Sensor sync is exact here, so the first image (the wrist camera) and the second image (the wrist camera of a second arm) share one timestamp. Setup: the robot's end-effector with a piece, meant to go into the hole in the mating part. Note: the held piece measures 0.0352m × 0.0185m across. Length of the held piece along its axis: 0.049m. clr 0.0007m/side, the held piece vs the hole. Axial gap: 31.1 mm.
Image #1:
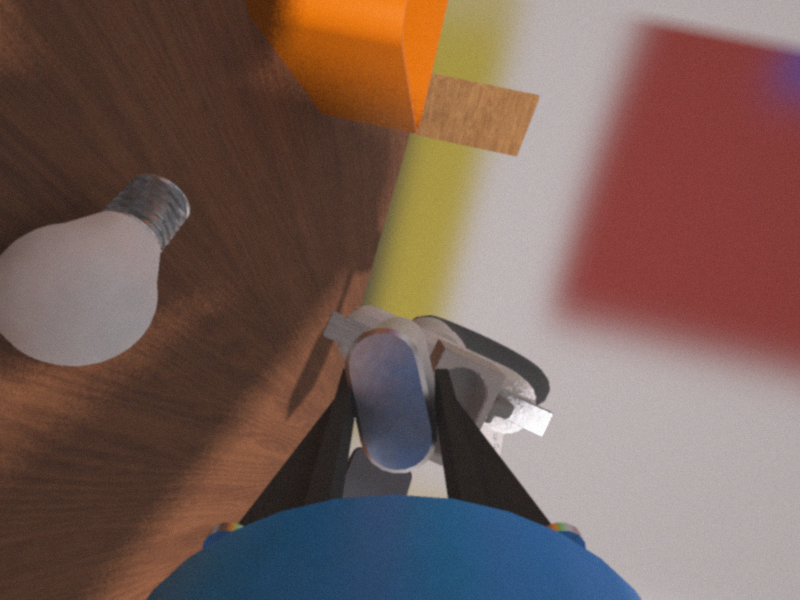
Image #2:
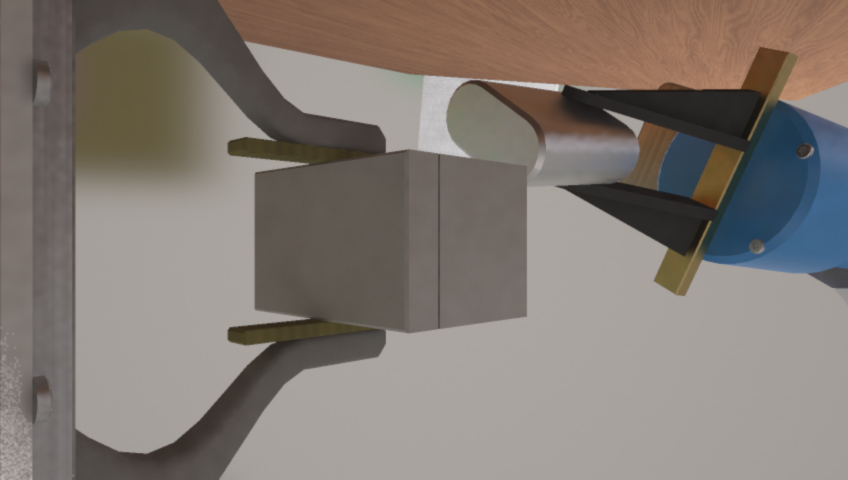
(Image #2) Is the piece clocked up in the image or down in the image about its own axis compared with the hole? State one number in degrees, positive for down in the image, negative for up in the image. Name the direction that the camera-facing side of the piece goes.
37
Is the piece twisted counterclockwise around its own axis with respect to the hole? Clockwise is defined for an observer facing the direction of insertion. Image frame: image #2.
yes
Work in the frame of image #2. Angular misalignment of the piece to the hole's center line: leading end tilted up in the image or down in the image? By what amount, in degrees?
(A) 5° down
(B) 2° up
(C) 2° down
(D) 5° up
A
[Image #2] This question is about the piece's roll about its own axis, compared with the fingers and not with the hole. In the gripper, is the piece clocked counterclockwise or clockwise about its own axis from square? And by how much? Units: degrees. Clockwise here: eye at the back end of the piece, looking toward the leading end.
counterclockwise, 13°
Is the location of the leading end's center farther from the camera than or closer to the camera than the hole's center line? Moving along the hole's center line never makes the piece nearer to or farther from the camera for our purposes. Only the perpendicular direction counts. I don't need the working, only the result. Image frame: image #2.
farther
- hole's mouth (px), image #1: (452, 411)
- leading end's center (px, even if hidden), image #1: (403, 368)
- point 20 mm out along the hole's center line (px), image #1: (458, 426)
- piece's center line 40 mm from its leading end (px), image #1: (393, 393)
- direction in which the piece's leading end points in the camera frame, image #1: [0.07, -0.02, 1.00]
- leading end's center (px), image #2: (489, 132)
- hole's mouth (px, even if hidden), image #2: (440, 241)
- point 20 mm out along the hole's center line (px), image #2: (501, 241)
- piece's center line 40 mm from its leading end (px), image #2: (575, 136)
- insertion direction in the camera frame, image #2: [-0.71, 0.00, -0.71]
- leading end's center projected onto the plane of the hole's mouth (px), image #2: (399, 114)
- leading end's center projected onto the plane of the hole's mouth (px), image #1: (402, 354)
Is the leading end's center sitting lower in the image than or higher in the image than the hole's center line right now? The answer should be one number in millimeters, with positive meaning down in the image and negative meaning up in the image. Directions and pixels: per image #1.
-22.9
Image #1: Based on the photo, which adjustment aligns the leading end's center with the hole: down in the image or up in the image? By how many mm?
down, 22.9 mm
